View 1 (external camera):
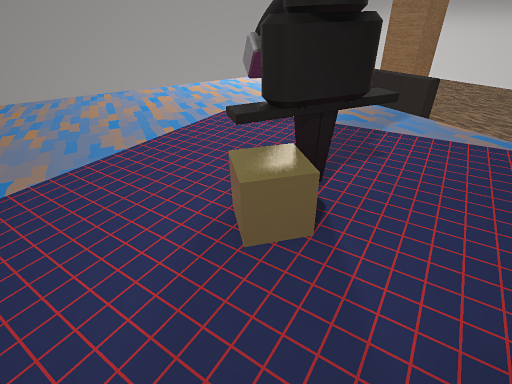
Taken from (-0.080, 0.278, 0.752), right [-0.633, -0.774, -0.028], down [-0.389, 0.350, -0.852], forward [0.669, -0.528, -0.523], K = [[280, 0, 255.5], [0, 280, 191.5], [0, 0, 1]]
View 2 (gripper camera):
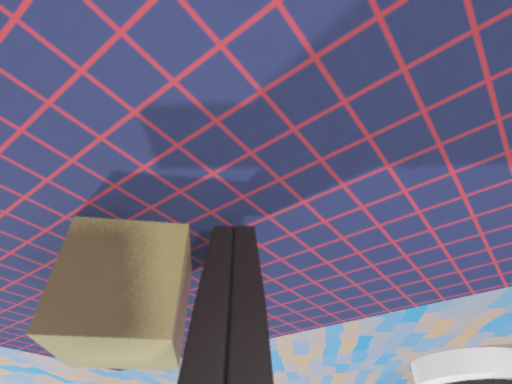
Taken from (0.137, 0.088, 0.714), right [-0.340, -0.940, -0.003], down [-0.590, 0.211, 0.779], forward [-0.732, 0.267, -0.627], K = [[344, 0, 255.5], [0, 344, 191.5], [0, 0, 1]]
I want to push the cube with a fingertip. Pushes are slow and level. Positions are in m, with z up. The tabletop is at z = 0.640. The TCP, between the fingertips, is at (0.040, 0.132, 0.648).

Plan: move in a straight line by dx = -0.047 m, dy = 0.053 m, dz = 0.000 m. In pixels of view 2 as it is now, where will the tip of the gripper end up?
(173, 298)

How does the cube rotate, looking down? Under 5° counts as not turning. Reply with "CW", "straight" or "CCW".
CW
